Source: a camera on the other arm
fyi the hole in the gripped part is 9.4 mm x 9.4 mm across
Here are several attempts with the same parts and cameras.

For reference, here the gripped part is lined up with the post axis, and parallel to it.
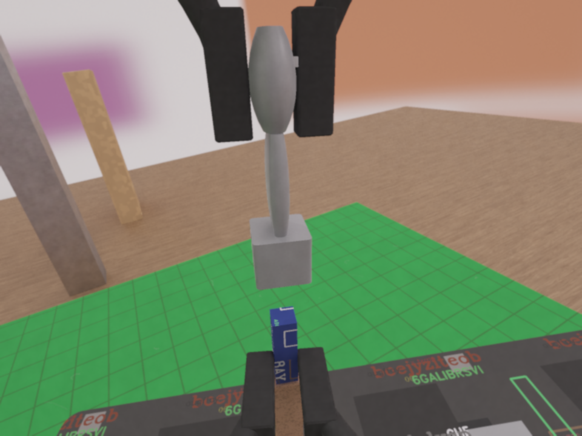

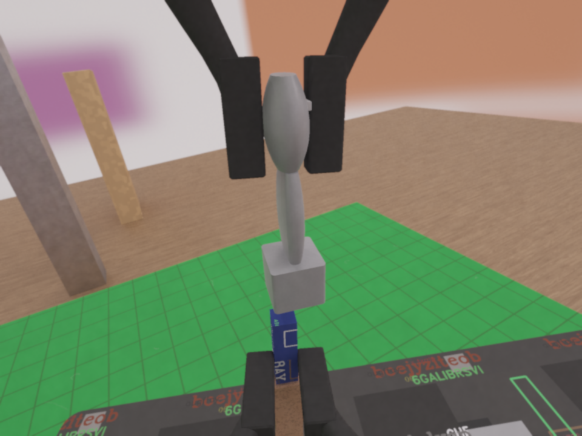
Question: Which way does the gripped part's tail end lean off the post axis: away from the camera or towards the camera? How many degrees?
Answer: 3 degrees towards
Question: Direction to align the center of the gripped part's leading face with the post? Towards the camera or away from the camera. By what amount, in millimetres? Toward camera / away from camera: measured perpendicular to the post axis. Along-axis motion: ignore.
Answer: 1.2 mm towards
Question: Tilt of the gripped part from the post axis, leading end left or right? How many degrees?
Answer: 1 degree right
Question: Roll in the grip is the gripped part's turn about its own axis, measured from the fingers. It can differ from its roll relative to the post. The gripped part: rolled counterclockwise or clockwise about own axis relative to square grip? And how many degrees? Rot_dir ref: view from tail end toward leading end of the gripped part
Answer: 5 degrees counterclockwise
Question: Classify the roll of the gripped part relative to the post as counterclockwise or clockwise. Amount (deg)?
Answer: 5 degrees counterclockwise
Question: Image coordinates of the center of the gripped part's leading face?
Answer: [293, 292]
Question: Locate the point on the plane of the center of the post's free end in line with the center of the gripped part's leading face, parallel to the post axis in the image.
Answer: [294, 313]
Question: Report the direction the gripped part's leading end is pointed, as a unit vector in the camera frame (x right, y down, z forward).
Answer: [0.04, 0.87, 0.49]
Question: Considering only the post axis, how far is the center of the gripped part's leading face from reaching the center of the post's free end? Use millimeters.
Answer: 9.5 mm

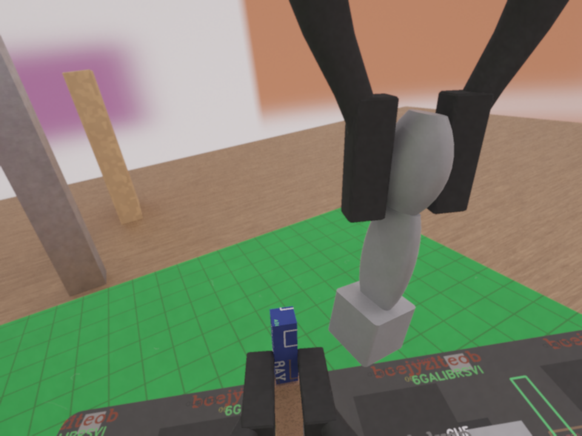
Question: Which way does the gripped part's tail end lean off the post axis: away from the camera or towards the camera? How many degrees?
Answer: 2 degrees away
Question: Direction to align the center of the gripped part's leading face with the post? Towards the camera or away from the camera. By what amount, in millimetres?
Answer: 9.7 mm away
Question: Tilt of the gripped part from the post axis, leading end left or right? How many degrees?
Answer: 8 degrees left
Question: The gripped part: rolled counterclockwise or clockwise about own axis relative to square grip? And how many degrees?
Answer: 24 degrees counterclockwise
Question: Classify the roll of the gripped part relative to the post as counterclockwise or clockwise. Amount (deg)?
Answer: 24 degrees counterclockwise
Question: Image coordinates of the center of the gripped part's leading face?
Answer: [364, 338]
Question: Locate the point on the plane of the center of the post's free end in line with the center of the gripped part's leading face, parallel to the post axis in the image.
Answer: [363, 341]
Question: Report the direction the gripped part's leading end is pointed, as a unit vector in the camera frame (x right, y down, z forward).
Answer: [-0.11, 0.90, 0.43]
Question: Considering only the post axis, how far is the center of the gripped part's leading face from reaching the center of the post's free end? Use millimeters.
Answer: 1.6 mm

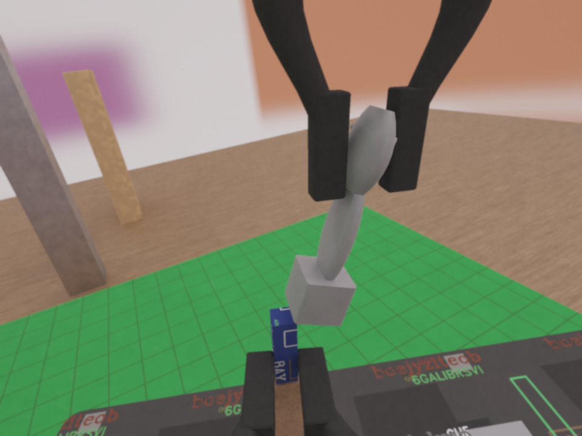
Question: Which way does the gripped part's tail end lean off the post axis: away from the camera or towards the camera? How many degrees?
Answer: 4 degrees away
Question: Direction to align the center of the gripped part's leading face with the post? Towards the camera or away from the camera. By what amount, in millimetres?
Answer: 0.8 mm towards
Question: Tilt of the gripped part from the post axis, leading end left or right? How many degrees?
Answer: 16 degrees left
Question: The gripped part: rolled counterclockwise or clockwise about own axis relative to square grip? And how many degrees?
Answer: 1 degree clockwise
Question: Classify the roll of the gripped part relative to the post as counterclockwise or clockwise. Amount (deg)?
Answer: 3 degrees counterclockwise
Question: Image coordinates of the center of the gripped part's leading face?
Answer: [311, 308]
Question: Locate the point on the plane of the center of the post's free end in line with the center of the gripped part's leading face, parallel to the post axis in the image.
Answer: [311, 313]
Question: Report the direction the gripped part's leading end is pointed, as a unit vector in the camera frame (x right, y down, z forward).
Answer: [-0.25, 0.89, 0.38]
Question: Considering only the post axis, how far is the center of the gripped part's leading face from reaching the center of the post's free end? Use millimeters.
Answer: 2.6 mm

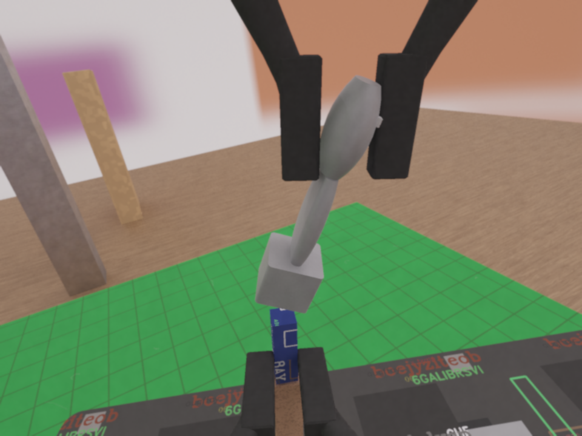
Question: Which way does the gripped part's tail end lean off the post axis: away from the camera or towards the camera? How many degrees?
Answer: 7 degrees towards
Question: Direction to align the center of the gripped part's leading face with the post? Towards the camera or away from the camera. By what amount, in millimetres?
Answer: 0.1 mm away
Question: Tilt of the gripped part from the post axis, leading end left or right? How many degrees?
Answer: 18 degrees left
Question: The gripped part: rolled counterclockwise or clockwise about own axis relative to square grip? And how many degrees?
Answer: 1 degree clockwise
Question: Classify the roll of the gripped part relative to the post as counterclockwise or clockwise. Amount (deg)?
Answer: 9 degrees clockwise
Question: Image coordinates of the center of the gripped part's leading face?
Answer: [281, 289]
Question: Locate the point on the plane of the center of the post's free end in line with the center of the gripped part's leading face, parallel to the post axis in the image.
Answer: [282, 316]
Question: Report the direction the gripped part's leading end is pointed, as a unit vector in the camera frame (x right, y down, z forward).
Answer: [-0.30, 0.80, 0.52]
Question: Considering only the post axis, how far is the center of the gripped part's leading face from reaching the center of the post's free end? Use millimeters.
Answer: 12.0 mm

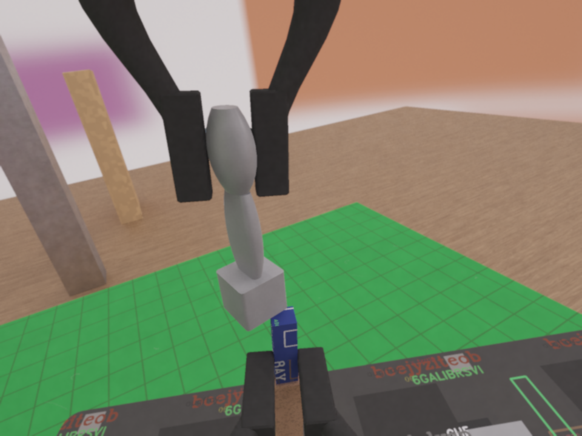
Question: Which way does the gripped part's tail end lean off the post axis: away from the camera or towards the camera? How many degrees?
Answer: 0 degrees
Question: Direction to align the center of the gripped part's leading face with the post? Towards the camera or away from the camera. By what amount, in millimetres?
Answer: 4.1 mm towards
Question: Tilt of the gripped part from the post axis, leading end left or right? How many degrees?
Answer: 3 degrees right
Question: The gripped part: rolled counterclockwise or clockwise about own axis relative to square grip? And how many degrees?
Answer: 30 degrees counterclockwise
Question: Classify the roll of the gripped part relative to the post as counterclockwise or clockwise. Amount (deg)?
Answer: 30 degrees counterclockwise
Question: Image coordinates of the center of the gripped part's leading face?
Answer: [255, 307]
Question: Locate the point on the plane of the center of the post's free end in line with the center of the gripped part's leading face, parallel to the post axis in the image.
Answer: [255, 310]
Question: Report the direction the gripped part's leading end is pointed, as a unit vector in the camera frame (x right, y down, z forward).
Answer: [0.07, 0.89, 0.45]
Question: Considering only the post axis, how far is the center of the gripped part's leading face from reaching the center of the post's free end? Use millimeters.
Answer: 1.6 mm

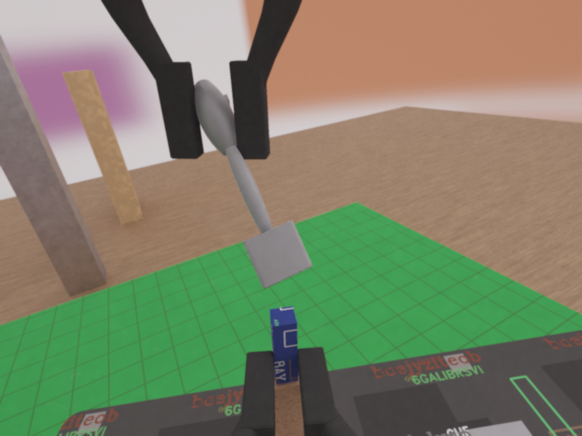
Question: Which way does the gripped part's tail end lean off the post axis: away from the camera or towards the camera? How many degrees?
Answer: 27 degrees away
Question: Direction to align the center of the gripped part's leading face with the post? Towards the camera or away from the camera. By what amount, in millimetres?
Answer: 2.3 mm towards
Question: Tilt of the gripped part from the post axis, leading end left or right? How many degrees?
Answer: 21 degrees right
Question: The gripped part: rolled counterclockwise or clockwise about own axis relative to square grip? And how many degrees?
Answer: 14 degrees counterclockwise
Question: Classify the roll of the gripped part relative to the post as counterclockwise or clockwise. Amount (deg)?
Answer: 4 degrees counterclockwise
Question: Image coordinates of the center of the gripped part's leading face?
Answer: [285, 274]
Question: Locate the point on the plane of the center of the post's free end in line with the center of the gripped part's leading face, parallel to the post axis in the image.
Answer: [287, 311]
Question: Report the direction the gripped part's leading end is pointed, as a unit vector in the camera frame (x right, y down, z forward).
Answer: [0.40, 0.91, 0.00]
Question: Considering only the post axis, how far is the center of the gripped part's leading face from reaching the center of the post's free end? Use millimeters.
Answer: 16.5 mm

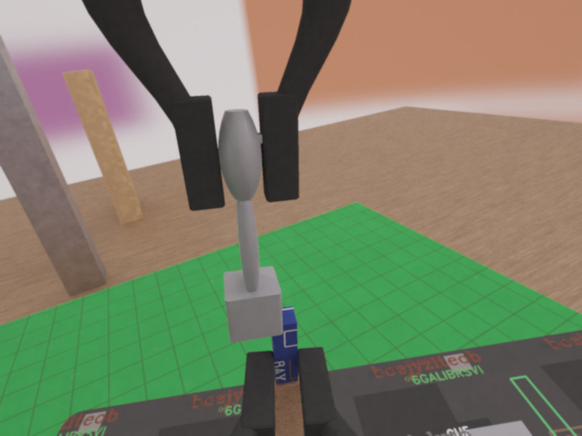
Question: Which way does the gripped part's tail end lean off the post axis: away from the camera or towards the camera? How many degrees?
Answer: 5 degrees away
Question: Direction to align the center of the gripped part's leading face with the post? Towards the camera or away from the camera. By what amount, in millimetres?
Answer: 2.6 mm away
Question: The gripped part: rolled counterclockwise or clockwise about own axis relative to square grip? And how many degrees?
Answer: 0 degrees
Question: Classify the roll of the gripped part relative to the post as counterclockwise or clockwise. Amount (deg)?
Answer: 2 degrees counterclockwise
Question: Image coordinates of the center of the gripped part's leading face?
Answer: [254, 322]
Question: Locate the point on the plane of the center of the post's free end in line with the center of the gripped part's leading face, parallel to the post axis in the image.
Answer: [254, 324]
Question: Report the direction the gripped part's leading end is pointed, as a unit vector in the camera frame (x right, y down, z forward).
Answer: [0.03, 0.93, 0.38]
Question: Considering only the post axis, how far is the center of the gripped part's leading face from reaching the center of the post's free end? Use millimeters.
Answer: 0.9 mm
